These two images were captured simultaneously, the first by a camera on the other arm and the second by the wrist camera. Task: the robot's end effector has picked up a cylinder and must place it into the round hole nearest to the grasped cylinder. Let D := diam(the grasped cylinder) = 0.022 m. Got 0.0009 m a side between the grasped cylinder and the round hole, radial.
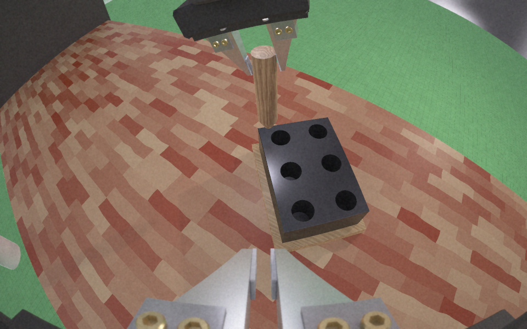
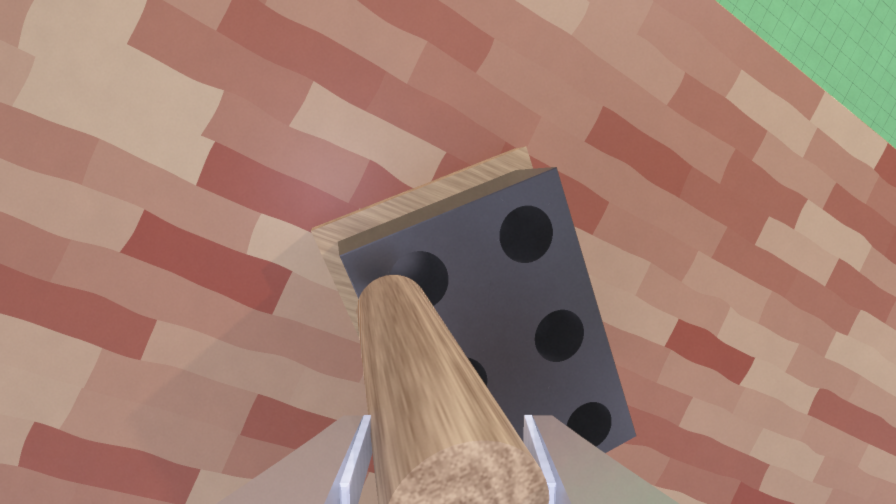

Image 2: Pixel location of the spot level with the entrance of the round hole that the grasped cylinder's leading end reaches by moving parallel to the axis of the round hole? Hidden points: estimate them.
(381, 284)

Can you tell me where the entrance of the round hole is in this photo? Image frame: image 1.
(280, 137)

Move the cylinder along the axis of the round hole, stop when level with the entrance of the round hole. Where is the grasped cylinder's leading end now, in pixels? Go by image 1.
(268, 136)

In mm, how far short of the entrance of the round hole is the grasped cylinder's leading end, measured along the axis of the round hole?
20.4 mm

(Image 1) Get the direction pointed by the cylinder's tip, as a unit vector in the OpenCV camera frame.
[0.06, 0.51, 0.86]

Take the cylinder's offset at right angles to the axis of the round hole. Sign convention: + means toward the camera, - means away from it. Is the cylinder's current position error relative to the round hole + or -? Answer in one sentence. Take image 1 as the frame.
The error is -.

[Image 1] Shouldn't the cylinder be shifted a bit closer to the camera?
Yes

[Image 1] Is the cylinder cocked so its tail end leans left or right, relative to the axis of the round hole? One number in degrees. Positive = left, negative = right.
+1

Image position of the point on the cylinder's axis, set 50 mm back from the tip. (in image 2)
(410, 357)

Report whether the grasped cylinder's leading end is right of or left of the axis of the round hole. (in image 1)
Left

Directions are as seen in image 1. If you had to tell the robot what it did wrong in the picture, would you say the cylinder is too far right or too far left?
I'd say it's too far left.

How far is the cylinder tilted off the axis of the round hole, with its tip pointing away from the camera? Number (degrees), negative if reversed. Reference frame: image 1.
+2

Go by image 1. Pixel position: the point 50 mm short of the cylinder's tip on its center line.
(266, 93)

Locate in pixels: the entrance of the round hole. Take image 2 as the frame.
(419, 281)

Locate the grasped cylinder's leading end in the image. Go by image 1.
(268, 125)

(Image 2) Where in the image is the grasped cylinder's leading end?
(388, 297)

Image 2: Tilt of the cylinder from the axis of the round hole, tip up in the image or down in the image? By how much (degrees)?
Up, 2 degrees

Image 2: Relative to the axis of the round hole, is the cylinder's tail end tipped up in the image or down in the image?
Down

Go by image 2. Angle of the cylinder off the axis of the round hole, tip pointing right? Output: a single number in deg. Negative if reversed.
+1
